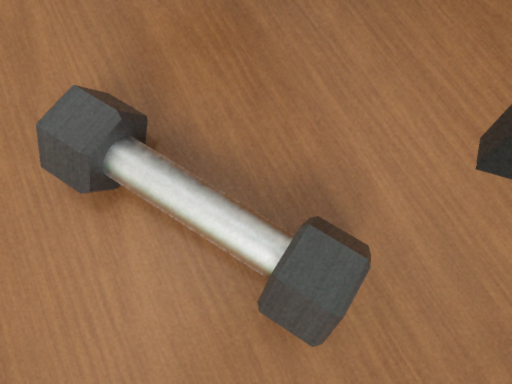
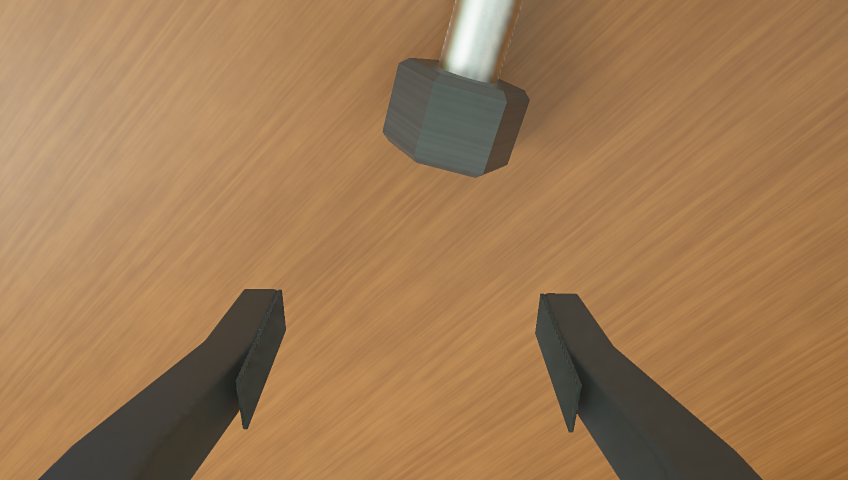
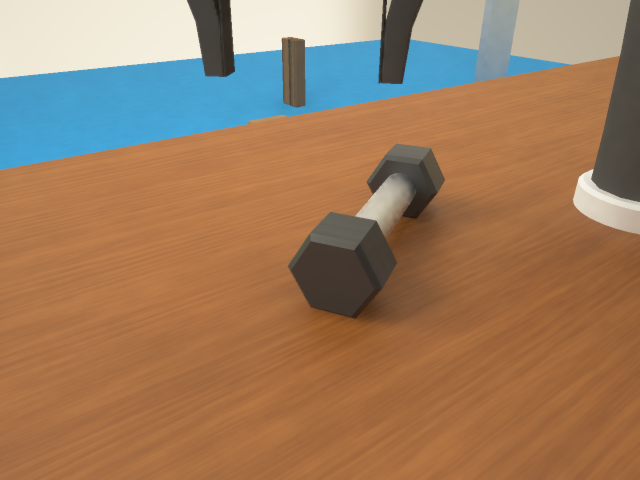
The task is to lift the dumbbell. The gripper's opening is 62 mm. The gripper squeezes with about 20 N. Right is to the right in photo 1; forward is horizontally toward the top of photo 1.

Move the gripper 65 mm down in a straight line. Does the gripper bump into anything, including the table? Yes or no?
No
